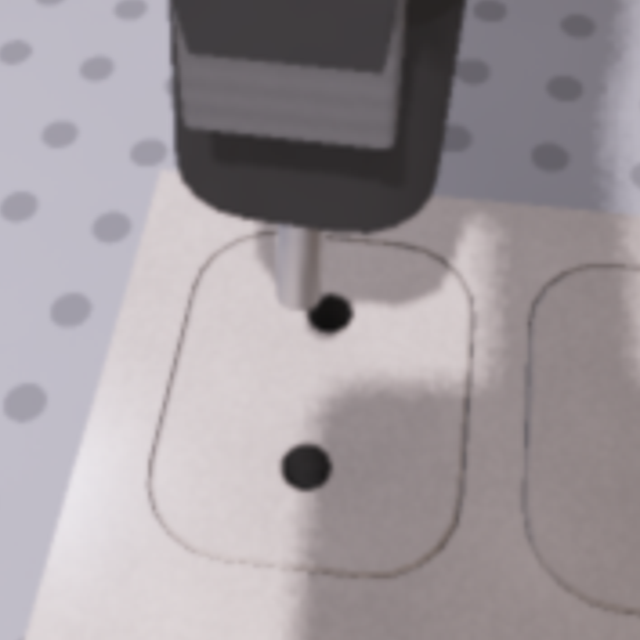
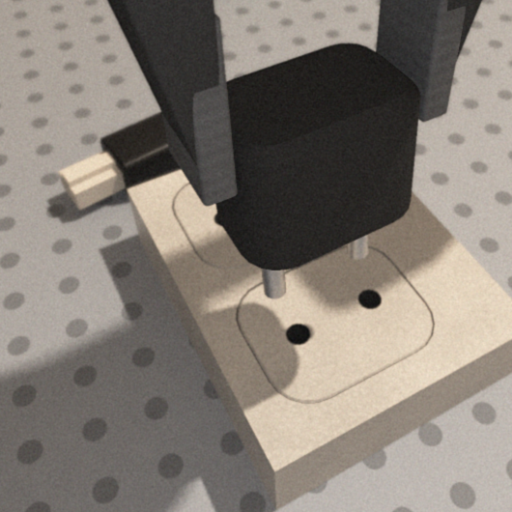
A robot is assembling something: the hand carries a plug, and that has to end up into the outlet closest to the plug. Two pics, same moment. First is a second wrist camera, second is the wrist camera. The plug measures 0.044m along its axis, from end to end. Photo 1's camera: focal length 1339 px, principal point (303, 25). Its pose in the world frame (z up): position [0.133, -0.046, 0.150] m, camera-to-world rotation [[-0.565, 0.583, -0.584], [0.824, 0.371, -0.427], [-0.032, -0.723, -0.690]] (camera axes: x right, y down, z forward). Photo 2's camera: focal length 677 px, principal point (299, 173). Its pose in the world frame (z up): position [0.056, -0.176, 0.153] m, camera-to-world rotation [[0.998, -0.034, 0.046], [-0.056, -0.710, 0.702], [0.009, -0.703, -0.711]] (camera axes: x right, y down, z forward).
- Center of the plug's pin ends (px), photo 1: (311, 219)
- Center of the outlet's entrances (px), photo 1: (318, 386)
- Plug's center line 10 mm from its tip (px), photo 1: (316, 153)
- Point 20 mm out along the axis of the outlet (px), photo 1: (313, 277)
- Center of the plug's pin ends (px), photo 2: (317, 271)
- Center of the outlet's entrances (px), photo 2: (334, 316)
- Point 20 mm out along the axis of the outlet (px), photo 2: (339, 262)
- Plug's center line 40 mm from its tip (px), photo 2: (310, 112)
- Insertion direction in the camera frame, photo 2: [-0.01, 0.70, 0.71]
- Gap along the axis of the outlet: 21.8 mm
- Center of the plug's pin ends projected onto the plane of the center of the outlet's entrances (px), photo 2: (314, 330)
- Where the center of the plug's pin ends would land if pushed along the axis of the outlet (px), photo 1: (317, 339)
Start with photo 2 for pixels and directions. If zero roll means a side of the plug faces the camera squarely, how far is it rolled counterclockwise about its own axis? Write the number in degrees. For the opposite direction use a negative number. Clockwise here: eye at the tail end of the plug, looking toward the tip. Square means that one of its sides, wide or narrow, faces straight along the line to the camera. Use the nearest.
28
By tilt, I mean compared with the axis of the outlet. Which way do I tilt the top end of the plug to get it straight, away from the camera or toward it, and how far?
Toward the camera, 3 degrees
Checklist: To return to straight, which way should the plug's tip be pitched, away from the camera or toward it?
The tip should be pitched 3° away from the camera.
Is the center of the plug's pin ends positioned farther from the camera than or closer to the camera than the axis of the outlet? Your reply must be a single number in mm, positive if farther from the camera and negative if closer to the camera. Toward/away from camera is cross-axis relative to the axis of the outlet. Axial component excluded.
-4.1
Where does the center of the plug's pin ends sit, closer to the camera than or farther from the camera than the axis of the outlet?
Closer
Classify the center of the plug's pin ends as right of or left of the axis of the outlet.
Left
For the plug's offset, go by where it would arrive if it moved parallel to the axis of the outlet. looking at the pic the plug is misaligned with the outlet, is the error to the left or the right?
to the left
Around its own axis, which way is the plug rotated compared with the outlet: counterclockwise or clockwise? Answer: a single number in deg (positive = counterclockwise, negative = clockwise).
0
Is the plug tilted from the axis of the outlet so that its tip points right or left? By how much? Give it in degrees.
Right, 3 deg
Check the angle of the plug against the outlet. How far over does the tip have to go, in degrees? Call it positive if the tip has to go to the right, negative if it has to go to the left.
-3°
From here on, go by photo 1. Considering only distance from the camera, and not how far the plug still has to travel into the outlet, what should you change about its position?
Move it closer to the camera
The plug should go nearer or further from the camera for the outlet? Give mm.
Nearer, 5.9 mm.
